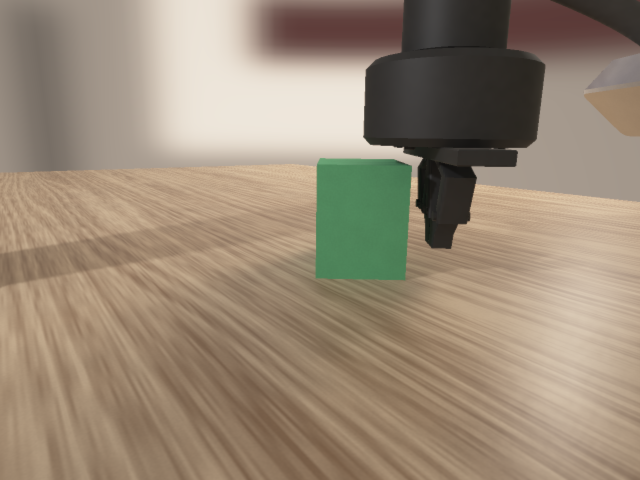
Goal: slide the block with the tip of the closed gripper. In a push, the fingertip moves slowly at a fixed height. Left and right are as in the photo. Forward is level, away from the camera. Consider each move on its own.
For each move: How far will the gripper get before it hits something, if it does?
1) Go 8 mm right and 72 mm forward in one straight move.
All the way
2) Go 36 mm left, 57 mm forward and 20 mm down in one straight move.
About 13 mm
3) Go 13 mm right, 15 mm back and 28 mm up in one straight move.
All the way
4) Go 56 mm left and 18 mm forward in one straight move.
About 12 mm
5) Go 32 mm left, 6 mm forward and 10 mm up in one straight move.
About 12 mm
